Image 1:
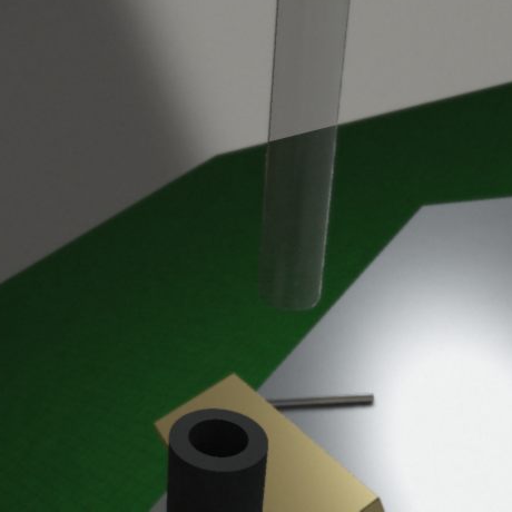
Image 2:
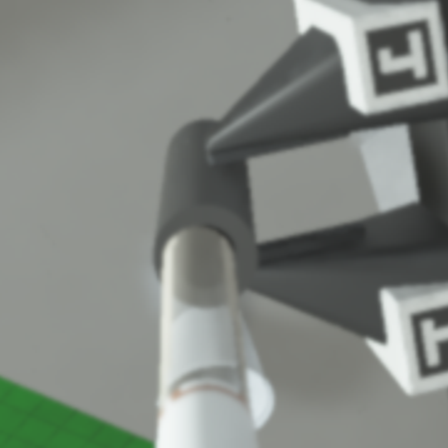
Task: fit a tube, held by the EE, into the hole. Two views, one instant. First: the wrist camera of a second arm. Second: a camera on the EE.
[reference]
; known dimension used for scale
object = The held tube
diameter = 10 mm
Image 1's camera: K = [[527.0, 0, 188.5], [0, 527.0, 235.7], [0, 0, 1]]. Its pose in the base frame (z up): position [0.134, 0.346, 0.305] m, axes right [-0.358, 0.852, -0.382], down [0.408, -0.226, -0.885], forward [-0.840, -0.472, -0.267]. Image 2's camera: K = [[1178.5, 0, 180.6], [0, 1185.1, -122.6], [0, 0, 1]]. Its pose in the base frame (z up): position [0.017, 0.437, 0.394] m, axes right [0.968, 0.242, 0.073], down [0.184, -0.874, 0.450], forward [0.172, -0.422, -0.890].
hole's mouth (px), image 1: [218, 437]
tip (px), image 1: [288, 298]
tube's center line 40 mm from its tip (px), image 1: [309, 39]
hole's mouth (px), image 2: [205, 257]
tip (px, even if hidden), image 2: [198, 258]
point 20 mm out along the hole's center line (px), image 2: [204, 305]
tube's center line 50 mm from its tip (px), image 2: [207, 442]
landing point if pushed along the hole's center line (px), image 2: [200, 198]
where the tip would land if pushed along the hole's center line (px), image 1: [274, 441]

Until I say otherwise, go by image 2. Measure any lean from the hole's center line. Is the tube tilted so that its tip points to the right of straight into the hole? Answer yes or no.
no

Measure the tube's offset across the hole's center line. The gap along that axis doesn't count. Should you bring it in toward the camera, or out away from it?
Out away from it

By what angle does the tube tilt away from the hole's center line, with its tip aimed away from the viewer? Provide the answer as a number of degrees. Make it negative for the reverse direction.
-1

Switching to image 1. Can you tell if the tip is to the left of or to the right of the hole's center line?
right

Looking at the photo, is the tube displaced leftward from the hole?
No
